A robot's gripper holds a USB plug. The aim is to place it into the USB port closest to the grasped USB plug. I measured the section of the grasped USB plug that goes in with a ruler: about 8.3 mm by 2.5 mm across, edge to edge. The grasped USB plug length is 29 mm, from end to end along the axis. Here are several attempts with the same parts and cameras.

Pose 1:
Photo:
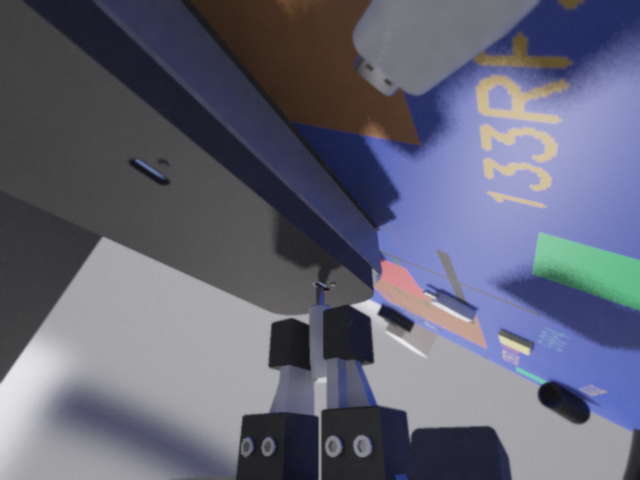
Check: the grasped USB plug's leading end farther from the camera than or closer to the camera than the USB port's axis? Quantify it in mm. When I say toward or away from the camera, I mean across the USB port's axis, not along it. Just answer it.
Closer, 1.6 mm

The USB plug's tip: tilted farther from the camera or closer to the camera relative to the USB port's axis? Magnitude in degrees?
Closer, 2.0°

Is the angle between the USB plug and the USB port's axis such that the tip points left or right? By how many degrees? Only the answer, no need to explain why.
Left, 1.4°

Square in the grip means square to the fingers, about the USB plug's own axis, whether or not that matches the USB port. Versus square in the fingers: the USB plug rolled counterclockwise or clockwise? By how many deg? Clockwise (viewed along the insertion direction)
Clockwise, 30.5°

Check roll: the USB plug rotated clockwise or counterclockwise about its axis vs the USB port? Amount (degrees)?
Clockwise, 26.0°

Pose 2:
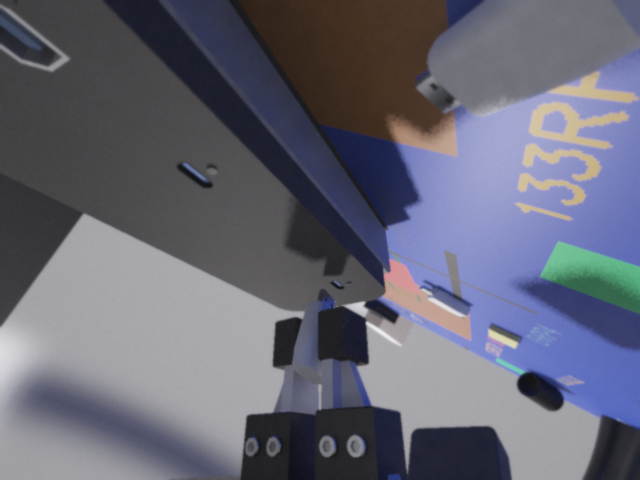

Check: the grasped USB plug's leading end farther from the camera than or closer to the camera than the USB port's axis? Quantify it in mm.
Closer, 1.3 mm

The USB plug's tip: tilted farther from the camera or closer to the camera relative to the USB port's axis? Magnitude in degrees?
Farther, 17.1°

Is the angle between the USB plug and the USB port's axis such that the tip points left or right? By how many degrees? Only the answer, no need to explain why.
Right, 12.3°

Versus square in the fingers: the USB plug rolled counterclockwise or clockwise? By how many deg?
Clockwise, 0.4°

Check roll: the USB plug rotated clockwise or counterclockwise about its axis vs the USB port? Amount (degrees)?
Counterclockwise, 8.3°

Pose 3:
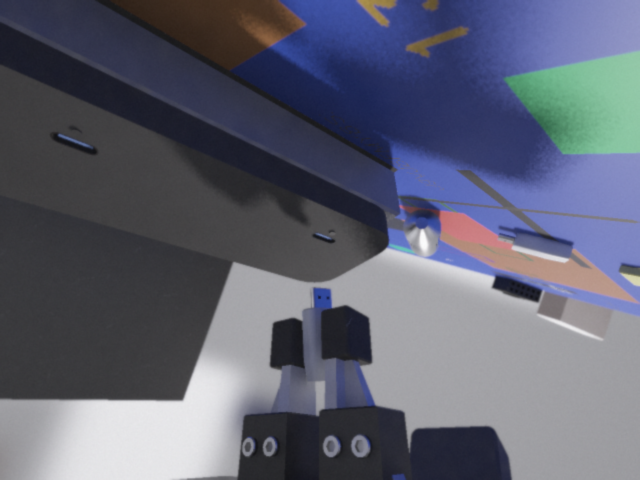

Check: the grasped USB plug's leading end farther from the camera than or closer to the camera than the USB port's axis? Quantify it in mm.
Farther, 12.7 mm

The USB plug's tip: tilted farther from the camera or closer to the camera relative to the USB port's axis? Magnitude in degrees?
Closer, 12.6°

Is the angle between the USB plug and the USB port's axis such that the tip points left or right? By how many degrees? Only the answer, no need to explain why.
Left, 2.2°

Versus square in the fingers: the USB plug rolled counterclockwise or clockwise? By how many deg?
Counterclockwise, 18.6°

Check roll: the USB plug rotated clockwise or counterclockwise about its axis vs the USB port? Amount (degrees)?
Clockwise, 0.4°

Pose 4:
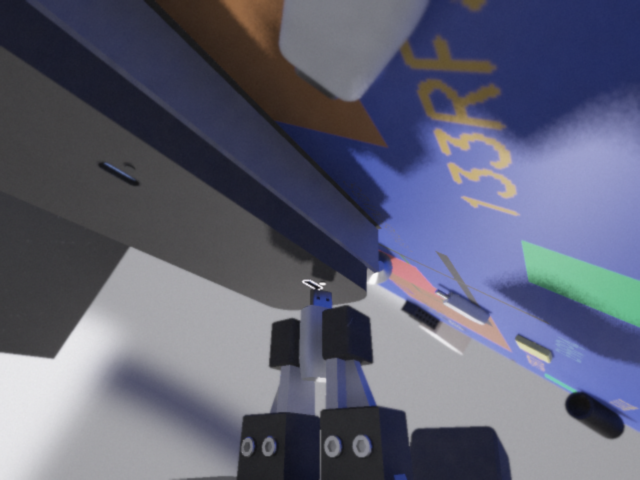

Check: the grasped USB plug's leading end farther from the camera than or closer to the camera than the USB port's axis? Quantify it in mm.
Closer, 1.1 mm

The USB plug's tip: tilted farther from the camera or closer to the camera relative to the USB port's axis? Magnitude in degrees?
Farther, 2.8°

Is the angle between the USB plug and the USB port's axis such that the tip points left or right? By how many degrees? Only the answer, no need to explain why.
Left, 3.7°

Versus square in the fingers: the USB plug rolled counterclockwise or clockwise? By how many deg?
Counterclockwise, 27.1°

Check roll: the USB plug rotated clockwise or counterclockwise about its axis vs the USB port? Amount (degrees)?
Counterclockwise, 27.1°

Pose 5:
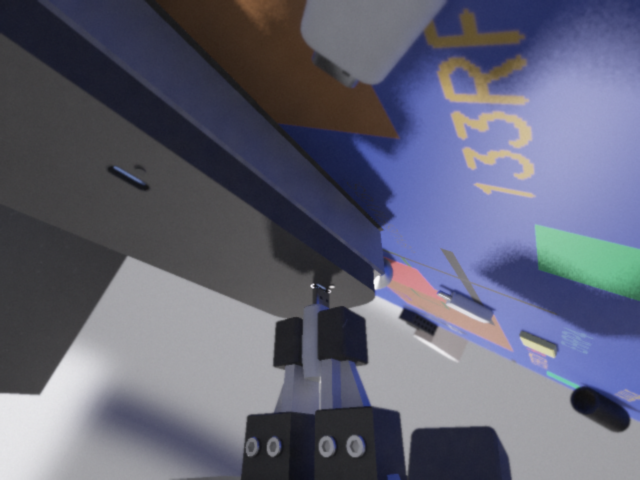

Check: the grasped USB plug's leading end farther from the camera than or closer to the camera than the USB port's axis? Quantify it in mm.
0.0 mm

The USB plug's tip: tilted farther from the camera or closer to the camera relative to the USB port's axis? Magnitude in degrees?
0.0°

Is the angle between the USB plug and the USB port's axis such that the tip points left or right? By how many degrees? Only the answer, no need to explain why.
0.0°

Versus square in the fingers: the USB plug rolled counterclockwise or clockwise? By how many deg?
0.0°

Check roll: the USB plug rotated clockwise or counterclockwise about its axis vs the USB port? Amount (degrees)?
0.0°

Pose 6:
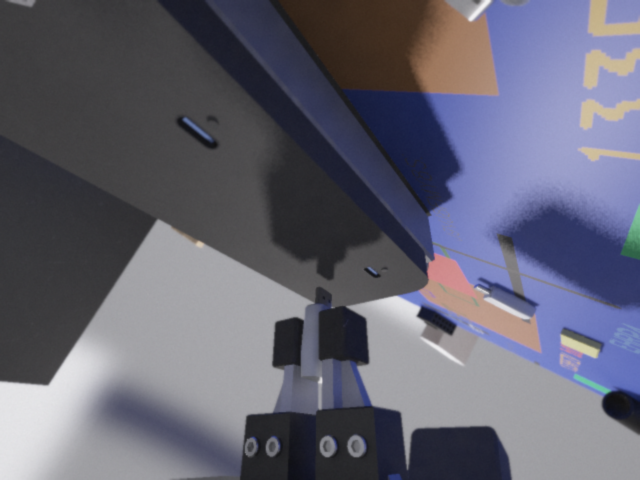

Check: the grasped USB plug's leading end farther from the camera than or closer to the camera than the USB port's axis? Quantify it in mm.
Farther, 8.3 mm

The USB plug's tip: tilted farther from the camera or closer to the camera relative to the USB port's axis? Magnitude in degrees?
Farther, 0.2°

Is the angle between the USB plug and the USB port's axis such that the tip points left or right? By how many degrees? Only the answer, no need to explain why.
Right, 2.3°

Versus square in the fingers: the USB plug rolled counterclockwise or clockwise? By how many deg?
Clockwise, 2.1°

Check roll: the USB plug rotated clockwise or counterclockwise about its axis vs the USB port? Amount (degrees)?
Clockwise, 2.0°

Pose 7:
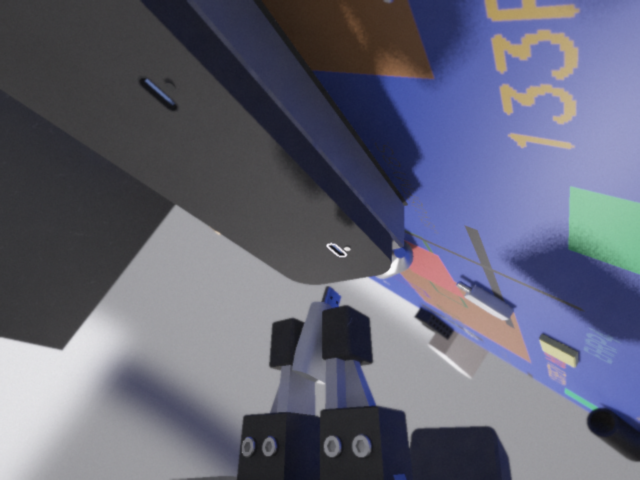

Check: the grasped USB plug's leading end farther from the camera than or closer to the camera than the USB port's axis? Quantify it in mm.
Farther, 7.2 mm

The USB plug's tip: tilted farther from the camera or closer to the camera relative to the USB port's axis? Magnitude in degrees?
Closer, 0.4°

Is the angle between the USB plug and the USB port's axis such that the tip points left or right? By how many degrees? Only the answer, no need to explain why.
Right, 8.8°

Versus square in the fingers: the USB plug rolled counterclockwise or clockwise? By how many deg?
Clockwise, 1.1°

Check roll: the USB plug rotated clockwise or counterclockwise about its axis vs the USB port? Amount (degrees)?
0.0°

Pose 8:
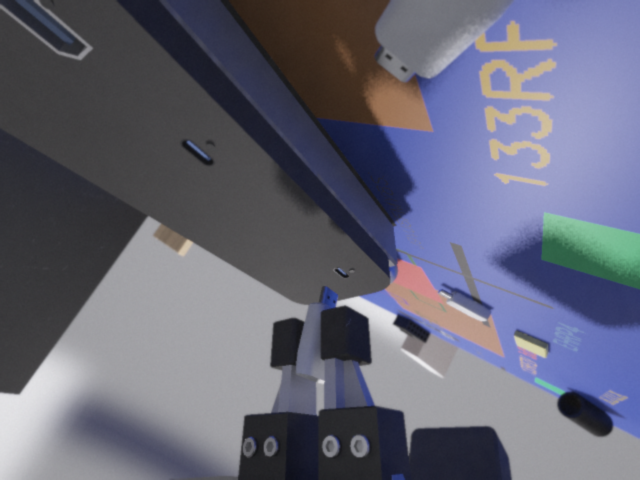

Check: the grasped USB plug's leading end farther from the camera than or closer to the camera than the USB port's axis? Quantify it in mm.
Closer, 7.3 mm

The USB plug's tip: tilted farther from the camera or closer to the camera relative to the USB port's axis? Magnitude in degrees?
Closer, 2.9°

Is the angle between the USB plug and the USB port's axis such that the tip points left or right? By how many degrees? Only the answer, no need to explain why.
Right, 10.5°

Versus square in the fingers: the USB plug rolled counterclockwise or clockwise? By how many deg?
Clockwise, 0.3°

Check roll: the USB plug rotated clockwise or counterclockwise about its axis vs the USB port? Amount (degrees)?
Counterclockwise, 2.8°
